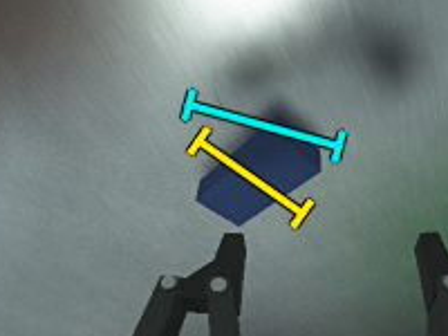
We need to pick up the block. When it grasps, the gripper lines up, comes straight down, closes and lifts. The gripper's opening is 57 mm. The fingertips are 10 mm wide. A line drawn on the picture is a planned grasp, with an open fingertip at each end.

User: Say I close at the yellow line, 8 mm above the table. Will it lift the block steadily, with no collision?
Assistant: Yes.
